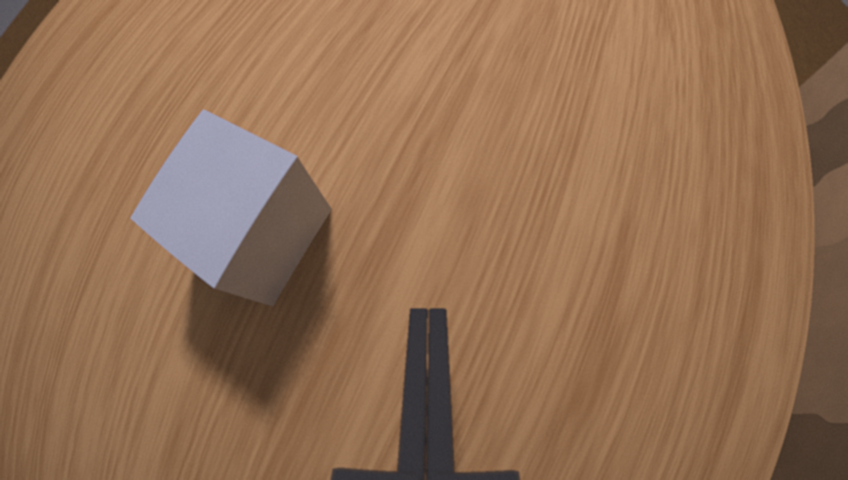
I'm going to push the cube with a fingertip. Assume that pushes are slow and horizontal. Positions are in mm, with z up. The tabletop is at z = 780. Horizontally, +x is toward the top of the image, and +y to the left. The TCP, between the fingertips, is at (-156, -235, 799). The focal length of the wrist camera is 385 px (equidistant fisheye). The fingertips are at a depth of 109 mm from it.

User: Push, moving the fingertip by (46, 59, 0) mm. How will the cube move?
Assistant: It slides, and turns counterclockwise by about 30° (seen from above).
